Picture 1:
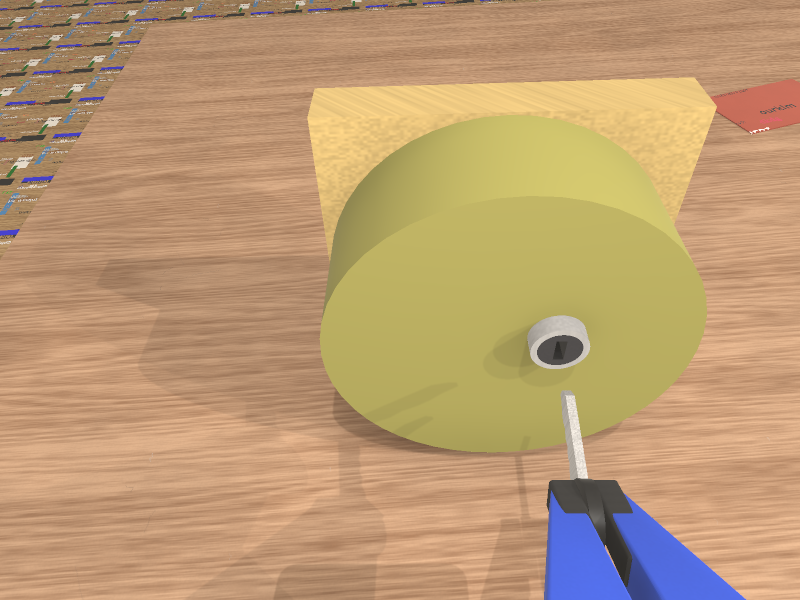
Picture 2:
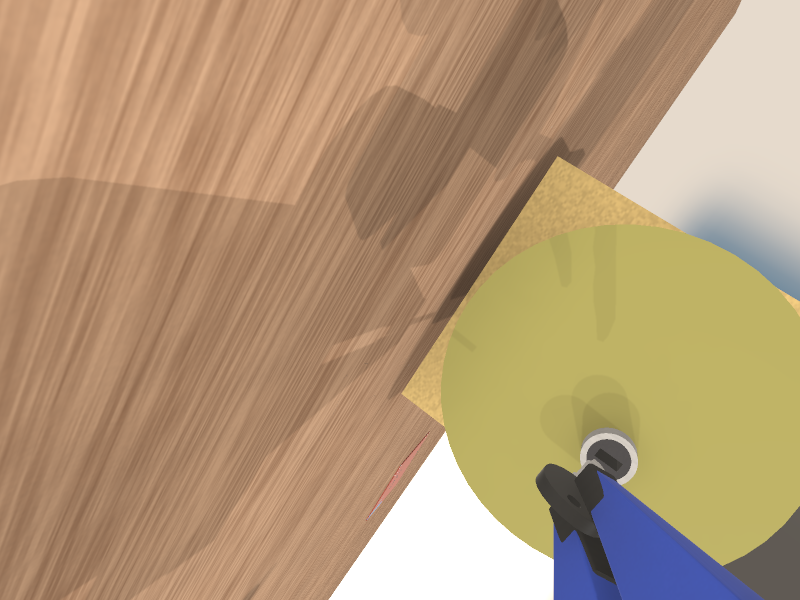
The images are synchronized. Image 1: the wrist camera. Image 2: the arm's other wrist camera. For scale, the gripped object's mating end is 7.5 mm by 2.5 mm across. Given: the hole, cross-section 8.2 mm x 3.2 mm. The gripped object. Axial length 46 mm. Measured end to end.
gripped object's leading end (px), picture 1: (565, 392)
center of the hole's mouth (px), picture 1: (560, 350)
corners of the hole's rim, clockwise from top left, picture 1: (556, 341), (567, 341), (563, 359), (552, 359)
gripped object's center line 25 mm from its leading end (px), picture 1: (578, 476)
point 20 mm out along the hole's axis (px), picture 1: (573, 406)
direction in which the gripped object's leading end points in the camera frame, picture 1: [0.03, -0.80, 0.60]
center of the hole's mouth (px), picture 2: (608, 459)
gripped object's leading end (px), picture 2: (594, 464)
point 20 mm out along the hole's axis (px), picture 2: (607, 483)
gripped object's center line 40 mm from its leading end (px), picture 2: (571, 503)
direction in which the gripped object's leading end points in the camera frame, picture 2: [0.44, 0.00, 0.90]
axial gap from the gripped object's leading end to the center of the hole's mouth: 0.0119 m
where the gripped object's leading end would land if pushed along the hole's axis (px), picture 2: (595, 451)
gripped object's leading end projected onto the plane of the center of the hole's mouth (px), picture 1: (558, 360)
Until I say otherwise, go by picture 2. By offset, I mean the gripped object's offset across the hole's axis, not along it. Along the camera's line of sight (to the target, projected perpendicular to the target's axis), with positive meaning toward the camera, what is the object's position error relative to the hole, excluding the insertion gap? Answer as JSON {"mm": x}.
{"mm": 2.2}
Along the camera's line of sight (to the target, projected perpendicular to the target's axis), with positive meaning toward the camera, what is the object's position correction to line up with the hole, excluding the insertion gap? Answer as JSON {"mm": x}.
{"mm": -2.2}
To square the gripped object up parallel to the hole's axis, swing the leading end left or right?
left
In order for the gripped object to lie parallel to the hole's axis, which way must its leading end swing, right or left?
left
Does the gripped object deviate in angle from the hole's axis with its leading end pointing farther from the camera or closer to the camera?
farther
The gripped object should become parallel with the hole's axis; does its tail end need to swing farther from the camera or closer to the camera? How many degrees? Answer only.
farther, 5°
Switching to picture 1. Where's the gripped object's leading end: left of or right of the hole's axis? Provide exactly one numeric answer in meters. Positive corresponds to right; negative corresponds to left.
-0.0011
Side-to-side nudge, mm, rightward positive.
1.1 mm
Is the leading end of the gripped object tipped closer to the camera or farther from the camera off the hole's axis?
closer
